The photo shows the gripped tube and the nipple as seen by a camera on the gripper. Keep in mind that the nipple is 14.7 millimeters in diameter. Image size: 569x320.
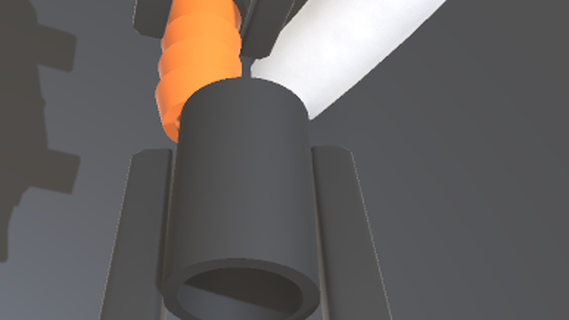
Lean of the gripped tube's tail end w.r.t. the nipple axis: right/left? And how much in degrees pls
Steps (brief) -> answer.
Leading end at [244, 121]
20 mm back along its center line: [241, 238]
If it were straight, that would be at [247, 235]
The difference has a component of 5.3 px left
At about 7.82 px/mm, that's 5.3 / 7.82 = 0.7 mm
Its tail end leans asin(0.7 / 20) = 2° that way, so its leading end points right
So: Left, 2°
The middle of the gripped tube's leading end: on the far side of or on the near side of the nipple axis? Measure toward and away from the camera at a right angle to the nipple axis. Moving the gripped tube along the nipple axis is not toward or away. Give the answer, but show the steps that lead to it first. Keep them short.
Leading end at [244, 121], nipple at [197, 124]
Gap along the axis ≈ 5.9 mm
Pushed straight on, it lands at [243, 93]
Its miss has a component of 32.0 px to the near side
Scale that way ≈ 4.4 px/mm
Offset = 32.0 / 4.4 = 7.3 mm
So: Near side
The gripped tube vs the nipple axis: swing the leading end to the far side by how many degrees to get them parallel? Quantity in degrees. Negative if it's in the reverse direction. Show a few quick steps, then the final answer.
If it were straight, the gripped tube would be seen about 47° from end-on
It's seen about 48° from end-on
Its tail end leans 48 - 47 = 1° to the far side, so its leading end points to the near side
So: +1
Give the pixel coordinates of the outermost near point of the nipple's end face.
[197, 99]
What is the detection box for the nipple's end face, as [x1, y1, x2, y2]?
[162, 99, 233, 147]
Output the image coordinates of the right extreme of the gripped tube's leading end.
[308, 123]
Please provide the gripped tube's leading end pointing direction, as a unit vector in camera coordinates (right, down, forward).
[0.03, -0.74, 0.67]
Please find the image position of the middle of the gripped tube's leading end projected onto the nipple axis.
[196, 152]
